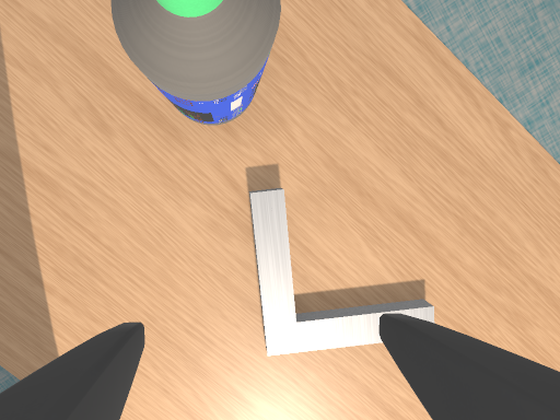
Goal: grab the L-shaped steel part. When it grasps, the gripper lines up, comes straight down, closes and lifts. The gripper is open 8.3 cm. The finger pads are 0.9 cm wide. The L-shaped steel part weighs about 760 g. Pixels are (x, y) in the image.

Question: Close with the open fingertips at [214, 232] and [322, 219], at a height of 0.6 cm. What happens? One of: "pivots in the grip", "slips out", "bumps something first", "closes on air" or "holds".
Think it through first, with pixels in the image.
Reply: Way in: clear.
The fingers overlap it by 1.0 cm from their tips.
Width at the pads: 2.4 cm
Once gripped, the pads press on it head-on.
Weight: about 760 g
Center of mass: [315, 296], 6.7 cm horizontally from the middle of where it's gripped
That's more twist than the pads can resist.
Answer: pivots in the grip
